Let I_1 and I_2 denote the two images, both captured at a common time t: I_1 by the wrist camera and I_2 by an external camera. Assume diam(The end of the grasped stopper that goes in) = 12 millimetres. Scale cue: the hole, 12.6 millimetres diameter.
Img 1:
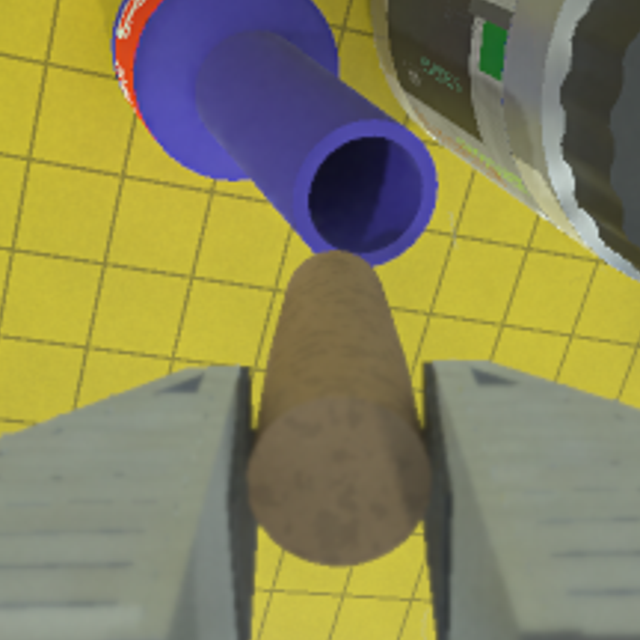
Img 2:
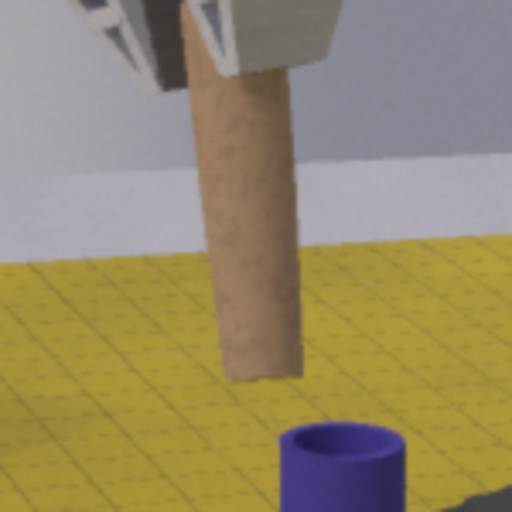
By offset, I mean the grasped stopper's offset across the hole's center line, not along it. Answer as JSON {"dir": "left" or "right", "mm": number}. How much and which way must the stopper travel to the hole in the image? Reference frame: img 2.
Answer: {"dir": "right", "mm": 9.6}
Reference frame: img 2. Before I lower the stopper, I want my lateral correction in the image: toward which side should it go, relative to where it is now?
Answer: The right.
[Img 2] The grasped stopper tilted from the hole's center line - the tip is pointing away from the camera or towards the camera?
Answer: towards
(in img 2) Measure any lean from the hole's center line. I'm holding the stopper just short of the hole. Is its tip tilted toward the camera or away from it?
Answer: Toward the camera.
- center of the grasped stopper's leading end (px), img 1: (334, 298)
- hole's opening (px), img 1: (366, 196)
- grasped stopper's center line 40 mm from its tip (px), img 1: (338, 450)
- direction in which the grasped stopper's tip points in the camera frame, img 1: [0.01, -0.35, 0.94]
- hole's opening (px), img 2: (342, 440)
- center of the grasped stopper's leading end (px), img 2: (264, 378)
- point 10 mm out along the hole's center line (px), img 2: (341, 364)
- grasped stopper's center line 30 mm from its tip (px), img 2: (243, 134)
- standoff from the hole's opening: 7.8 mm
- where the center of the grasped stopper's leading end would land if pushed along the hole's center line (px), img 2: (265, 438)
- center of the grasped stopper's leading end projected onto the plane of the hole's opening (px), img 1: (312, 271)
